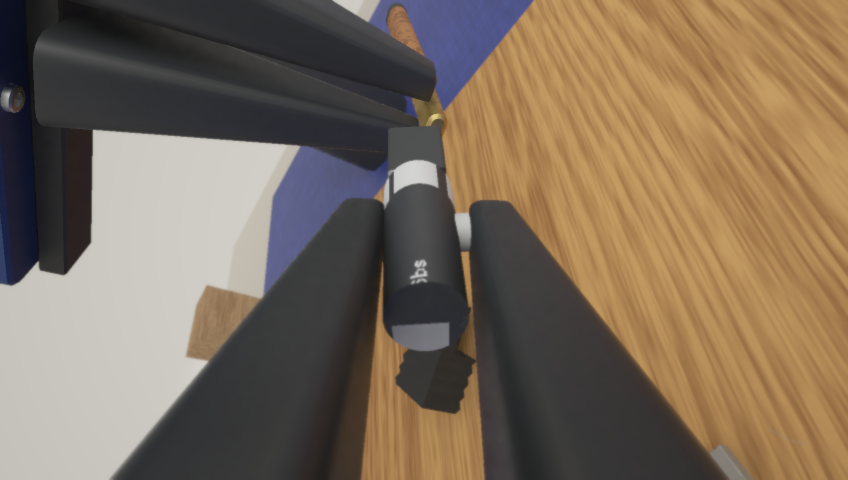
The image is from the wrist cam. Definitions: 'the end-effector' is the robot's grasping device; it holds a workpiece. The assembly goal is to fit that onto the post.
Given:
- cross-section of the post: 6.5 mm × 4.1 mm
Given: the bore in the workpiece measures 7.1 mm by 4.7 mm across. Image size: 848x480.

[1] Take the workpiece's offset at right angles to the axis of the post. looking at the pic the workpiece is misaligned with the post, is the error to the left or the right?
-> to the left

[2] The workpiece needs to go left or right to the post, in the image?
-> Right

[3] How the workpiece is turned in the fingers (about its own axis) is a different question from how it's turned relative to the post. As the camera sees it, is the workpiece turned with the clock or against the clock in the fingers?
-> against

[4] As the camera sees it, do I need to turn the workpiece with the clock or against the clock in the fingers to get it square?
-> with

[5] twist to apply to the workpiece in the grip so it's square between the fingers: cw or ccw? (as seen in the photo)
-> cw

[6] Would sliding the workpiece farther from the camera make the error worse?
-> No

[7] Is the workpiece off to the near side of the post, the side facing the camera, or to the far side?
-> near

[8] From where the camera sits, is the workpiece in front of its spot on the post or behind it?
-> in front

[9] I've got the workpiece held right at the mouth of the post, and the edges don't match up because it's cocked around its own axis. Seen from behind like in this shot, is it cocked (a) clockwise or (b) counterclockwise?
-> b

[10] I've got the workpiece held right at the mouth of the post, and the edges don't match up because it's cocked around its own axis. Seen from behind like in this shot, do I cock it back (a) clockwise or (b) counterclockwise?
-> a

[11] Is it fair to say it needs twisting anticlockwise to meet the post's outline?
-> No

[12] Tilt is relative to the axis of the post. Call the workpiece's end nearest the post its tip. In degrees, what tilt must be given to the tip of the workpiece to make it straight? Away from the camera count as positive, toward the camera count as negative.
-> +6°

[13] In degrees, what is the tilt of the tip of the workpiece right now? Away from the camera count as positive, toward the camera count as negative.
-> -6°

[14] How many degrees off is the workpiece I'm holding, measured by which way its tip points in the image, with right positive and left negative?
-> 7°

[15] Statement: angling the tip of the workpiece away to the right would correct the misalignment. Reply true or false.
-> false

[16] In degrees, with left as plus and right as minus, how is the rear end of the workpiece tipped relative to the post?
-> +7°
